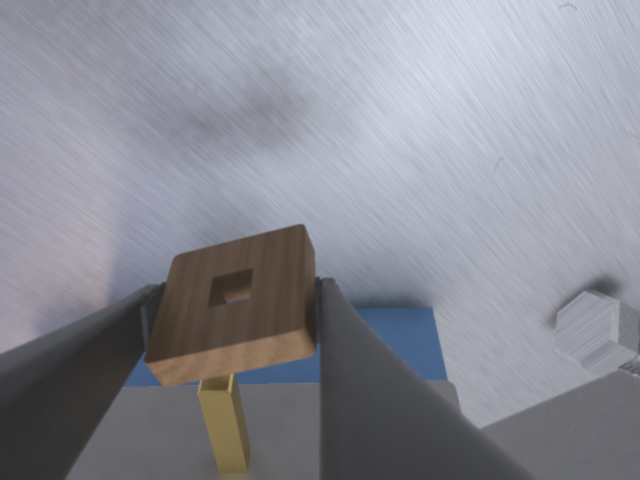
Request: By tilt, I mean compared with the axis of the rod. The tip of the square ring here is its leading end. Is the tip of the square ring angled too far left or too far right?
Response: Too far right
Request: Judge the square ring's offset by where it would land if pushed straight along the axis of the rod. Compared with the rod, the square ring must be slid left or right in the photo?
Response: Left
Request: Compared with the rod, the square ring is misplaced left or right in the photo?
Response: Right
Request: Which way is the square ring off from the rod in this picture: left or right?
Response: right
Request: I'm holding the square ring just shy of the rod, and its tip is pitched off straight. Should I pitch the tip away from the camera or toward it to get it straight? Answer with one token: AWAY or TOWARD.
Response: AWAY
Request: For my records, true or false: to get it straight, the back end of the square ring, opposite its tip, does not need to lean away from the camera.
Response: True
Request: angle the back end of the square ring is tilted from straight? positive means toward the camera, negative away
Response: -4.3°
